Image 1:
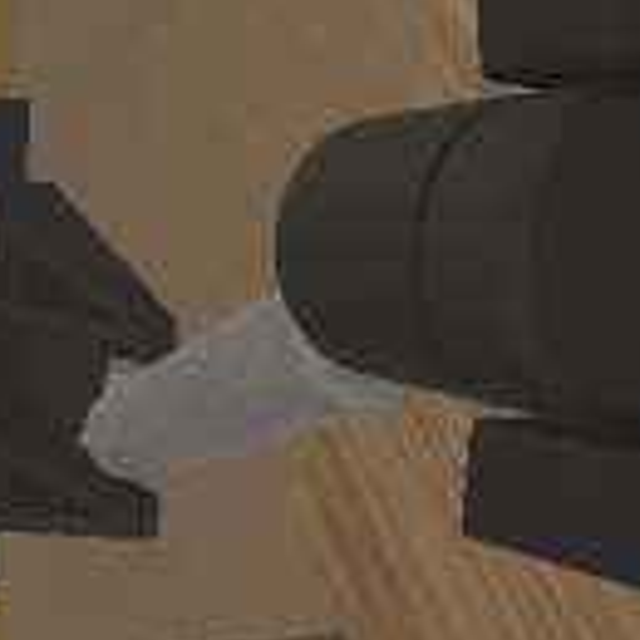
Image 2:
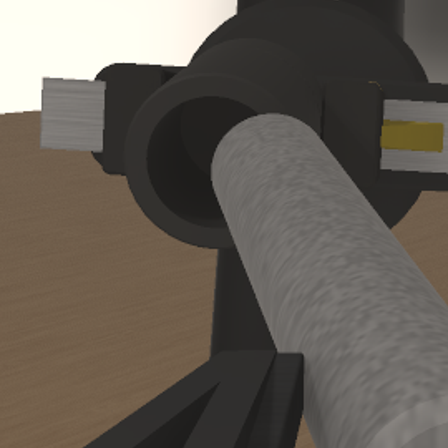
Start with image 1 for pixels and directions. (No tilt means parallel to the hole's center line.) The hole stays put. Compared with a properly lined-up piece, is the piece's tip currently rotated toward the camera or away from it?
The tip is rotated 3.2° toward the camera.
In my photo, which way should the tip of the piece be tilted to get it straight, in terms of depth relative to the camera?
Away from the camera
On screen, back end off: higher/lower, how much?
Lower, 14.9°
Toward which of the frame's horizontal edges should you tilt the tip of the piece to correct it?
Toward the bottom edge
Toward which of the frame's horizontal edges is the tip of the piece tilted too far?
Toward the top edge
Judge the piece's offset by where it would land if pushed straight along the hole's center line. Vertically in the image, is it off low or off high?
Low
